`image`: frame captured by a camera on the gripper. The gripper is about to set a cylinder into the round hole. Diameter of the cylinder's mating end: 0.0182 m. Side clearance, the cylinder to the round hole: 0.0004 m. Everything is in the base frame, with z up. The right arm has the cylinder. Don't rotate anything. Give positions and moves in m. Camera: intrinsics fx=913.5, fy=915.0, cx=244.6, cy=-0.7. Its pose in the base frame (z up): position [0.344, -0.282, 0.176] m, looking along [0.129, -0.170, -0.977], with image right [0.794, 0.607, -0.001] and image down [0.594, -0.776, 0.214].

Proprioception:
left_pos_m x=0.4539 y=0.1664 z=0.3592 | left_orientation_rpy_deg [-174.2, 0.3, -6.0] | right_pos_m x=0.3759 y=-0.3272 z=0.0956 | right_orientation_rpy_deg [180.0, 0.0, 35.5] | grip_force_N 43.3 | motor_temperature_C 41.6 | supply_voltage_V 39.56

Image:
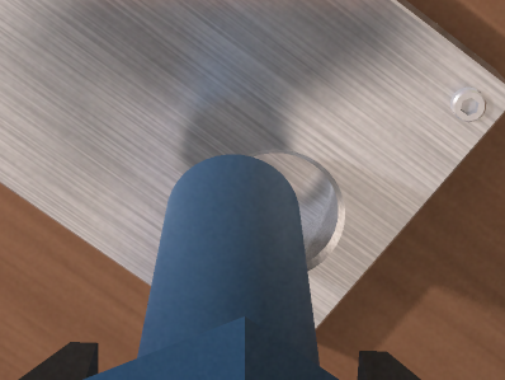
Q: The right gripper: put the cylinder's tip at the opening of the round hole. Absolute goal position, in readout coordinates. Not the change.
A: x=0.3841 y=-0.3277 z=0.0856
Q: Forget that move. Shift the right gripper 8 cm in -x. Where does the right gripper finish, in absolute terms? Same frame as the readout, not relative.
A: x=0.2959 y=-0.3272 z=0.0956
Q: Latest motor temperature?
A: 41.6 C
